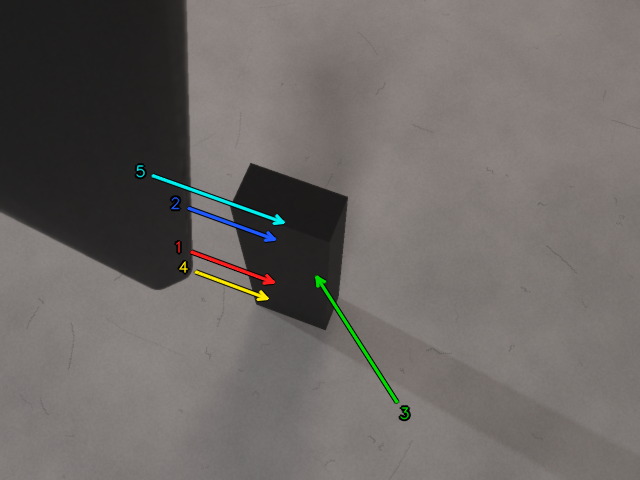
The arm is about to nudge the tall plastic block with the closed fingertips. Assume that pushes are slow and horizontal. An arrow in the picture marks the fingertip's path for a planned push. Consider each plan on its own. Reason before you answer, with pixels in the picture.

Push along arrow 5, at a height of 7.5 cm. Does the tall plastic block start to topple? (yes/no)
Center of mass: (294, 260)
Path: (153, 175) to (283, 222)
The push is 7.5 cm up, and the edge of the base is 1.4 cm past the center of mass.
Tipping takes table friction over about 0.2, and most tables have more.
Answer: yes

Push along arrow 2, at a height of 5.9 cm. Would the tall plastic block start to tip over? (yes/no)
Center of mass: (294, 260)
Path: (188, 208) to (274, 239)
The push is 5.9 cm up, and the edge of the base is 1.4 cm past the center of mass.
Tipping takes table friction over about 0.2, and most tables have more.
Answer: yes
